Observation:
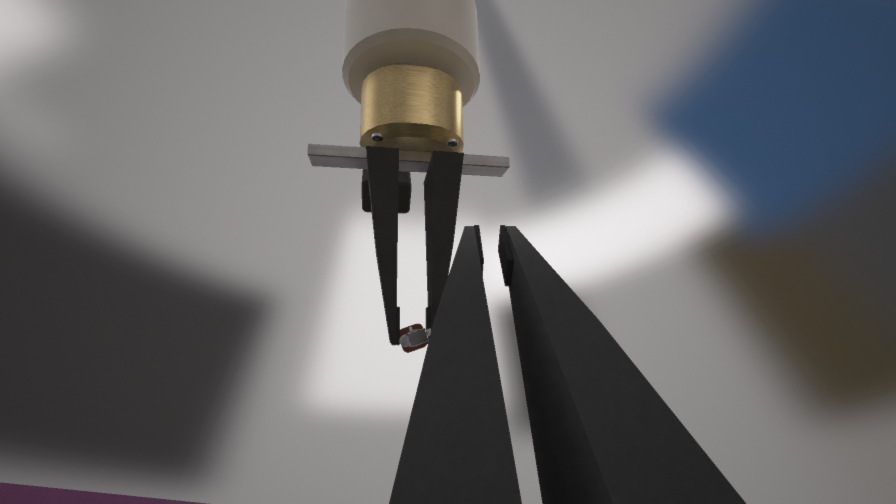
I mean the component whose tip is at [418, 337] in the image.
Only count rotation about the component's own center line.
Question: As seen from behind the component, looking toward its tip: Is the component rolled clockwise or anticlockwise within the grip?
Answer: Clockwise

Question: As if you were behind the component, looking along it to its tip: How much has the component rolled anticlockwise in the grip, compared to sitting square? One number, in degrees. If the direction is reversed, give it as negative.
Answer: -17

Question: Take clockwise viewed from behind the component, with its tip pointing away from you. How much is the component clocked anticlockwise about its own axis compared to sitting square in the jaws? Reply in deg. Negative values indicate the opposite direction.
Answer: -17

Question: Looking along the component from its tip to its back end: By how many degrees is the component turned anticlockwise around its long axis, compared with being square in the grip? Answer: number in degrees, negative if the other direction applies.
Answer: 17
